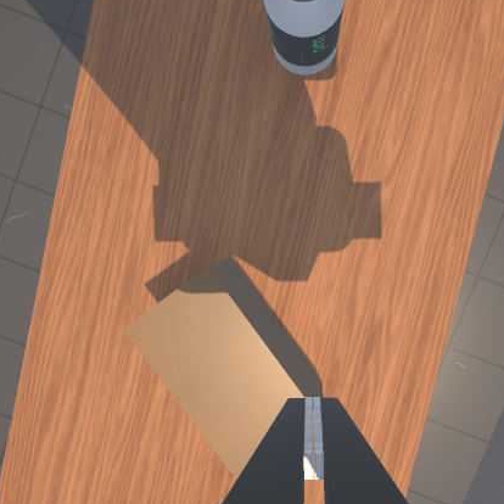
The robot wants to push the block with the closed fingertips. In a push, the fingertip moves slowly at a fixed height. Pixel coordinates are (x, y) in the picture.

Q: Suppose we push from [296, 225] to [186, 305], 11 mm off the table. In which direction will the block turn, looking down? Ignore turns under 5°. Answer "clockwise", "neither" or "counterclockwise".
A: counterclockwise
